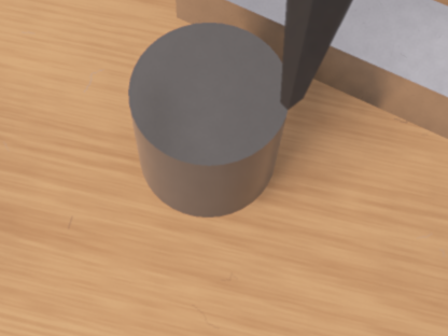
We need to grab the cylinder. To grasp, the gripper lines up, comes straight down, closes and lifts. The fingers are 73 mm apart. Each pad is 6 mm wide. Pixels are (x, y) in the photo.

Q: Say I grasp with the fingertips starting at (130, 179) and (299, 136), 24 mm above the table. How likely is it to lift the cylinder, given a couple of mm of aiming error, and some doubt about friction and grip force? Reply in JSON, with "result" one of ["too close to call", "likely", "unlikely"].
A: {"result": "likely"}
